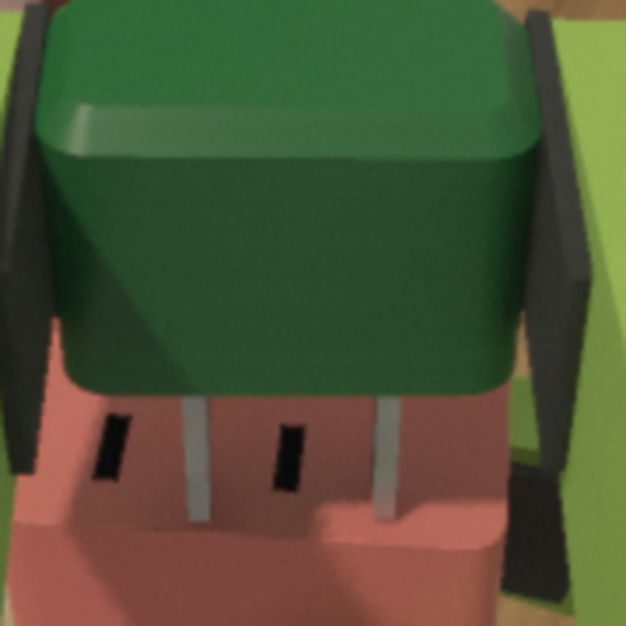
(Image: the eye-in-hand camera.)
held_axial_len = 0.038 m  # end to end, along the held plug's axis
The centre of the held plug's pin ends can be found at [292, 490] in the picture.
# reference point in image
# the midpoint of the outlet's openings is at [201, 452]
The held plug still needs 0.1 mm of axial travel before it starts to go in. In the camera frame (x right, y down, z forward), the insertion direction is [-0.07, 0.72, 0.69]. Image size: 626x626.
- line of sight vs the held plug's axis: 43°

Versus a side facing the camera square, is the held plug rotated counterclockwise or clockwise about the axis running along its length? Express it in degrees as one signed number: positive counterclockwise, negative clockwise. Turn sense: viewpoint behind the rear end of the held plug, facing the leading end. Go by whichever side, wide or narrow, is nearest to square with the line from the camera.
0
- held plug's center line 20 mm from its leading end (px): [291, 277]

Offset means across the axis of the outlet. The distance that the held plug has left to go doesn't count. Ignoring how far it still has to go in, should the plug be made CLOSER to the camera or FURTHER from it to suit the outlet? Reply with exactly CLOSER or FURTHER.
FURTHER

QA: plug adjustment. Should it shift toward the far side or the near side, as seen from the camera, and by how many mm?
Far side, 4 mm

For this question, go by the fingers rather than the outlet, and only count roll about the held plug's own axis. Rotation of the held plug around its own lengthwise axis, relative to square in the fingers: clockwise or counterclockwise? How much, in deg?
0°
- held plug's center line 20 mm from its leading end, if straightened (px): [291, 277]

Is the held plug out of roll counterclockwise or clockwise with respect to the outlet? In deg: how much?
5° counterclockwise

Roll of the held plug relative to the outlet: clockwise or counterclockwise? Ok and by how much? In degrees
5° counterclockwise
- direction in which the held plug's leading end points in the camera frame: [-0.07, 0.72, 0.69]
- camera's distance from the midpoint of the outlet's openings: 14.4 cm
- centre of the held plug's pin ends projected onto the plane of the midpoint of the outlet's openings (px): [292, 492]
